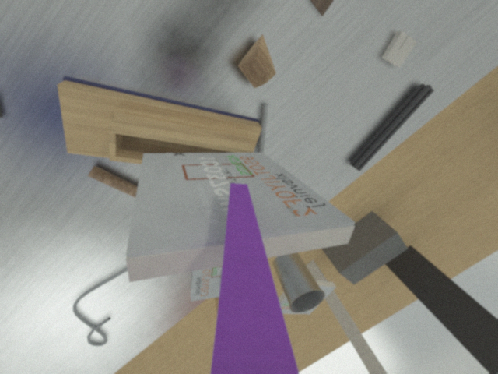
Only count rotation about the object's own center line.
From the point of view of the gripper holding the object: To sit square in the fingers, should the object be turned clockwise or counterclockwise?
counterclockwise
